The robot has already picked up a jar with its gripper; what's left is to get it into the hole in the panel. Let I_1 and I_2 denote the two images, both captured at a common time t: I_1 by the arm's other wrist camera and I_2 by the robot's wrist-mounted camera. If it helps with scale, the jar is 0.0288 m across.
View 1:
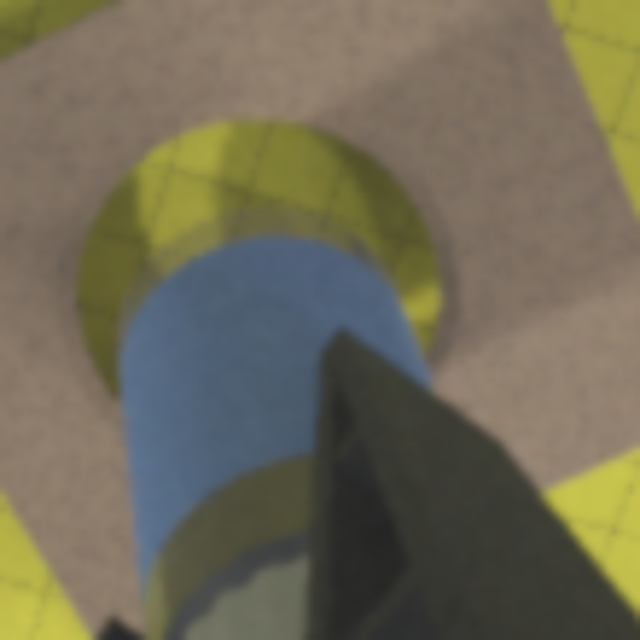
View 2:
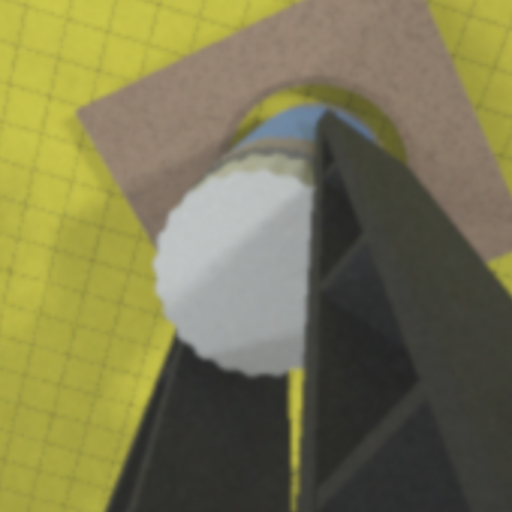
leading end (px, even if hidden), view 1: (258, 328)
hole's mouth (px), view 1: (259, 302)
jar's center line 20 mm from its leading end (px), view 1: (282, 430)
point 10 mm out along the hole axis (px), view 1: (261, 335)
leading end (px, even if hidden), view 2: (317, 172)
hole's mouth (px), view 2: (317, 174)
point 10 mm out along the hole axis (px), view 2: (315, 192)
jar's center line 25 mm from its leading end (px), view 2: (301, 198)
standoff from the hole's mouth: 3.3 mm
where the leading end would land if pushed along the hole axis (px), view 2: (317, 166)
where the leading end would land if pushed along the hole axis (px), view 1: (258, 318)

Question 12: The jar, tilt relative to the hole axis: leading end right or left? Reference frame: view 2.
right

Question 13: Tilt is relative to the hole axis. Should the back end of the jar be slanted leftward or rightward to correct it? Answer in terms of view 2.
It should be slanted rightward.

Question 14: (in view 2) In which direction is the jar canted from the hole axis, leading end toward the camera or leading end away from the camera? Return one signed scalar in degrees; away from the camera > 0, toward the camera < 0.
9

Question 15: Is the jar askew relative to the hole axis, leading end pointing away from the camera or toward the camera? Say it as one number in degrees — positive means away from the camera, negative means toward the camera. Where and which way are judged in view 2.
9

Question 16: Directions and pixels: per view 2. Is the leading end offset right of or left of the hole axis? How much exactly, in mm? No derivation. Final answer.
0.0 mm

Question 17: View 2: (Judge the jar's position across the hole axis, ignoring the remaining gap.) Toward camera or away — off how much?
1.7 mm toward the camera.
